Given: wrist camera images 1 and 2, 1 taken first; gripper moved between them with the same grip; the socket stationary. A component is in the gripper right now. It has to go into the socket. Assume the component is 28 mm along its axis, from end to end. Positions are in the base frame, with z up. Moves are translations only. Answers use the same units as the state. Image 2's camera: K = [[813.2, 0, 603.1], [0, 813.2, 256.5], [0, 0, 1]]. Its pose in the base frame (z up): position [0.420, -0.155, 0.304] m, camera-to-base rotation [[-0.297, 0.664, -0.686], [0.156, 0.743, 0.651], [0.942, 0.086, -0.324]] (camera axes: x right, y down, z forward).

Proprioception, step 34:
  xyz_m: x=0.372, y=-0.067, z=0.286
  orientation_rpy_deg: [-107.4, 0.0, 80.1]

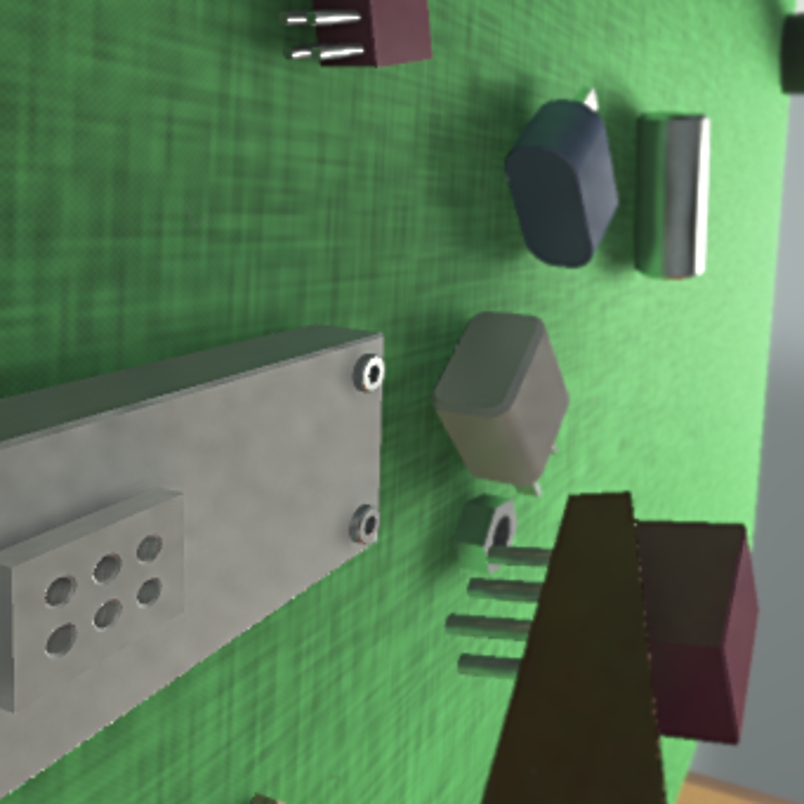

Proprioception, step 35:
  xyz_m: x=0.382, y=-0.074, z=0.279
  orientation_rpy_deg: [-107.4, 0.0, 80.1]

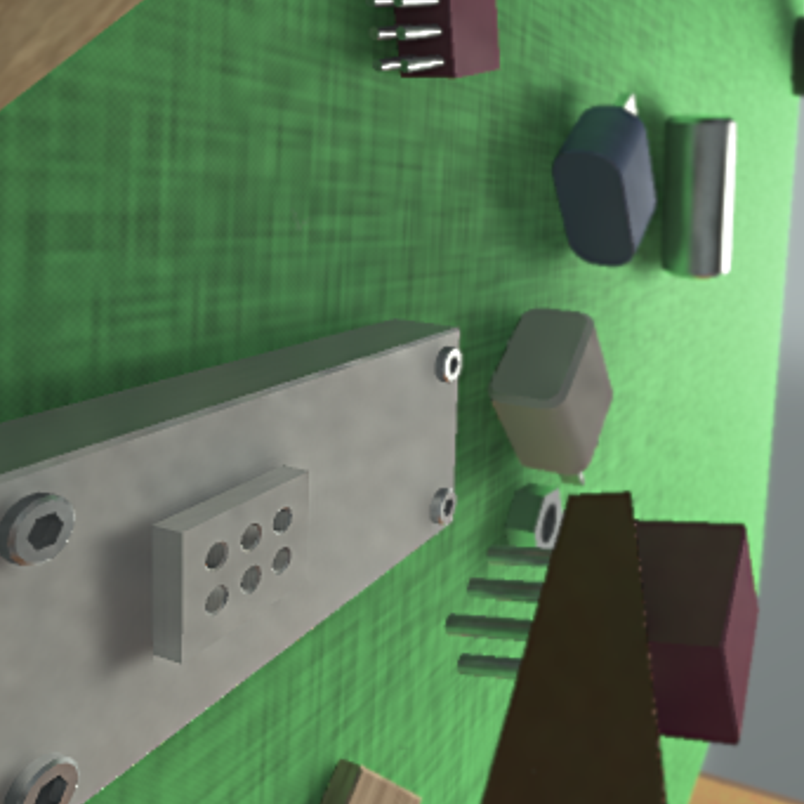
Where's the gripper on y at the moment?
-0.074 m
